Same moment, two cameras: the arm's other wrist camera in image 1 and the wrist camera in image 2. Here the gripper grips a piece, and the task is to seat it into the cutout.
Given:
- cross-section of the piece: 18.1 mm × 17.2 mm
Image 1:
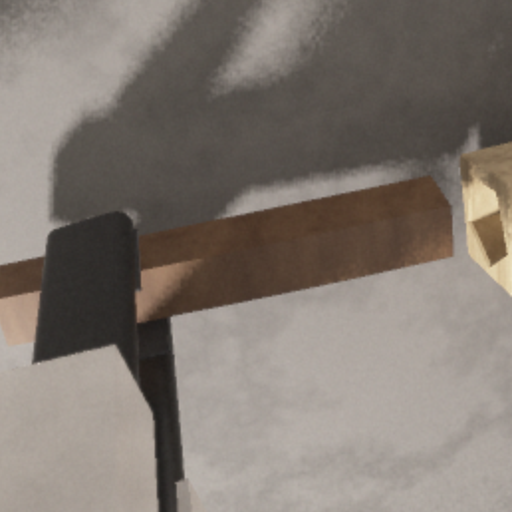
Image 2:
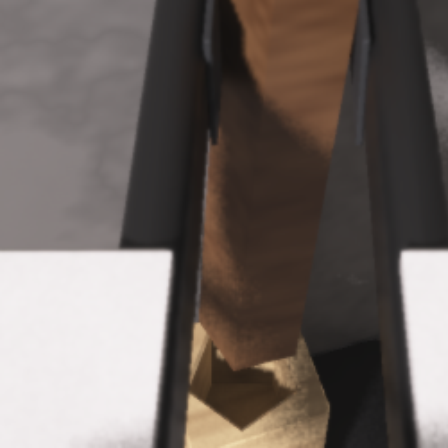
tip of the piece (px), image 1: x=438, y=219
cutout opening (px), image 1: x=485, y=222
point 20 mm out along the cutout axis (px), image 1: x=402, y=244
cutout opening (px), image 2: x=243, y=371
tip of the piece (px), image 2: x=252, y=323
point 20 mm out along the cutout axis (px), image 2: x=245, y=309
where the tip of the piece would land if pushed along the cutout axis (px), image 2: x=251, y=354
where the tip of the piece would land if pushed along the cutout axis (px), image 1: x=479, y=208
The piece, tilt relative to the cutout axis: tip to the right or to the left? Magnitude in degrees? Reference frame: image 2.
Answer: 3° left
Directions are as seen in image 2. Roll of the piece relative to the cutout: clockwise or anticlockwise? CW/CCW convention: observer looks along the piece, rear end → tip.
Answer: clockwise
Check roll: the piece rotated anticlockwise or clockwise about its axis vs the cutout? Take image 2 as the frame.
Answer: clockwise
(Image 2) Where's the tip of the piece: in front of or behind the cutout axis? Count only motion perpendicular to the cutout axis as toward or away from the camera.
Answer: behind
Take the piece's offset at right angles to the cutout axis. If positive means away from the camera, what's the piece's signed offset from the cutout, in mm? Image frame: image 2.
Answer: +3.4 mm
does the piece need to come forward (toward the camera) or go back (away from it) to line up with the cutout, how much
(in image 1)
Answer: forward, 1.5 mm
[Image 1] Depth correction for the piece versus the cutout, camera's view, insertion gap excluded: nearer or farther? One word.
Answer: nearer
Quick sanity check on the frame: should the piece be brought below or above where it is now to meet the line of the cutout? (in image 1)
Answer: Below
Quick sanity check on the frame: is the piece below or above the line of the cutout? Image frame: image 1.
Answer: Above
